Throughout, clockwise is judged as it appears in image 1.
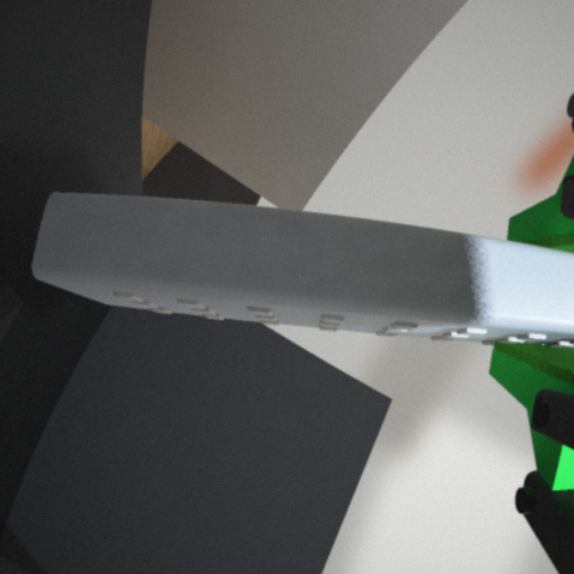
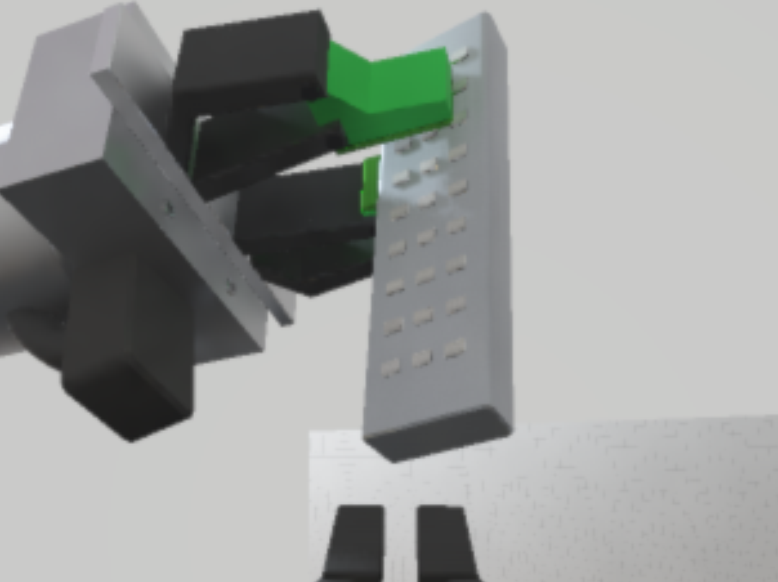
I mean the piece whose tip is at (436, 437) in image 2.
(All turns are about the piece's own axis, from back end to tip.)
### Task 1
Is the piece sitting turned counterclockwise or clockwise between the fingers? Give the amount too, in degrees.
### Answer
Clockwise, 12°

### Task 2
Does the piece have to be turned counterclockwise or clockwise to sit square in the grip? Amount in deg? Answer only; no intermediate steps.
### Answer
Counterclockwise, 12°
